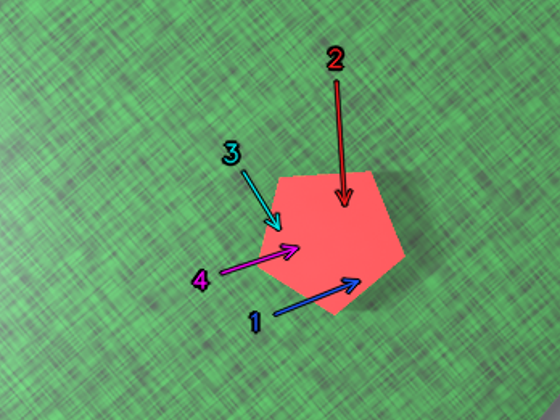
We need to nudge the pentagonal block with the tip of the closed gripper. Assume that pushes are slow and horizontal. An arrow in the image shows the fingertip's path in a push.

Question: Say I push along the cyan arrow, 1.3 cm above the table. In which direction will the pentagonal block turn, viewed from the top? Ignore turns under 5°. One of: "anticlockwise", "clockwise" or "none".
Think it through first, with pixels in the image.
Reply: The push goes from (243, 172) to (278, 228).
In the image, it goes mostly down.
The center of mass is at (328, 236).
The push's line passes left of the center of mass.
Pushing down, left of the center of mass, turns it counterclockwise.
Answer: anticlockwise
